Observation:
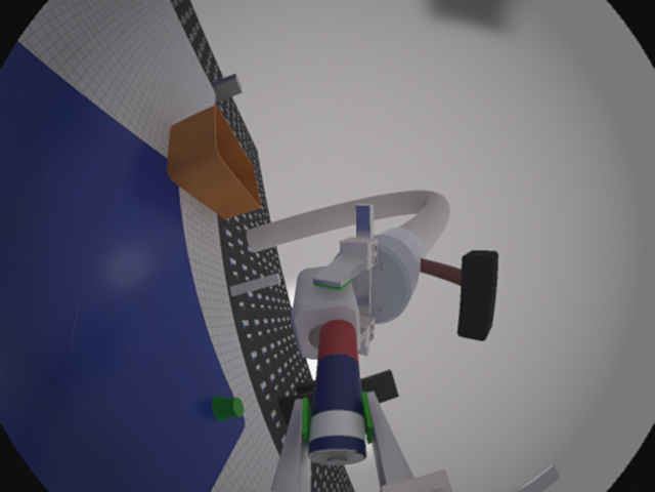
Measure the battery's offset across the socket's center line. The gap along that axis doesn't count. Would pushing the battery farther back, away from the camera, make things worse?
No
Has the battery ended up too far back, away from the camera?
No
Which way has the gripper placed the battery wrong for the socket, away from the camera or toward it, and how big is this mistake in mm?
Toward the camera, 4.7 mm.
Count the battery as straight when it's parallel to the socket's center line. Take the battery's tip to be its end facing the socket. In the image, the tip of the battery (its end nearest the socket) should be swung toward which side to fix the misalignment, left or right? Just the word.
left
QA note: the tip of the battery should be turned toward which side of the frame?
Left
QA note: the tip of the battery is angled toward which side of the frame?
Right
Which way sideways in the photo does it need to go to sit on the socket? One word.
left
